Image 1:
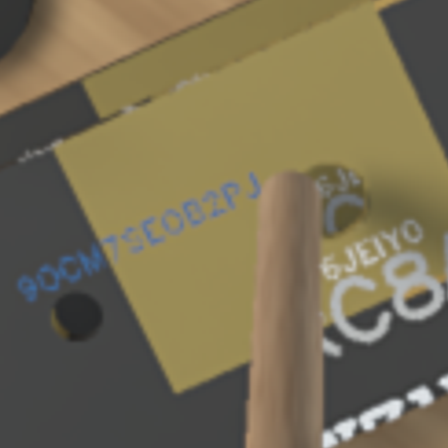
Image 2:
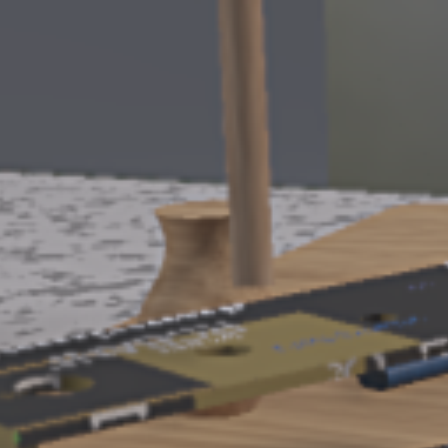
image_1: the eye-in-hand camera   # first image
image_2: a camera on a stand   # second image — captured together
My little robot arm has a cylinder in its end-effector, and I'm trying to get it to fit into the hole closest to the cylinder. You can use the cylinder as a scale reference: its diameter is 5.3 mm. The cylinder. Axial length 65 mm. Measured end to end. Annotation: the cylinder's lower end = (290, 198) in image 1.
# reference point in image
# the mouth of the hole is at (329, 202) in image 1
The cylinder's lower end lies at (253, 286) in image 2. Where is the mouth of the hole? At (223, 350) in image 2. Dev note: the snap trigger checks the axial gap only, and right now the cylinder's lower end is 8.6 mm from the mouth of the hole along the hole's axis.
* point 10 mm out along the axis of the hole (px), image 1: (331, 234)
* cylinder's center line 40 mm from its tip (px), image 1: (285, 436)
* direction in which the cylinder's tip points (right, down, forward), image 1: [0.01, -0.31, 0.95]
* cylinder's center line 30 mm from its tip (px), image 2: (241, 44)
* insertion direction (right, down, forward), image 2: [0.07, 0.96, 0.27]
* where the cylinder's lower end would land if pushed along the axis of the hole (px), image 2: (255, 352)
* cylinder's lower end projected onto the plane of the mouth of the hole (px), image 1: (289, 173)

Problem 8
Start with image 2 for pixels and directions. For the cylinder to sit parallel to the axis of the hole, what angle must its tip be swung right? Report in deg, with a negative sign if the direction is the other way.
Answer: -1

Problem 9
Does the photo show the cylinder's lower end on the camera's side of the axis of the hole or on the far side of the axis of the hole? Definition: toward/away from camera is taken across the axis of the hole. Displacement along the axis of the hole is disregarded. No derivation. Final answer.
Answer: camera's side

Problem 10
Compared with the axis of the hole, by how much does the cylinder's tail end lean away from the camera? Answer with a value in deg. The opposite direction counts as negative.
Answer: +8

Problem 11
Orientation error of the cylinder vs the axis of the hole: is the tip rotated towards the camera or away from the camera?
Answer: towards
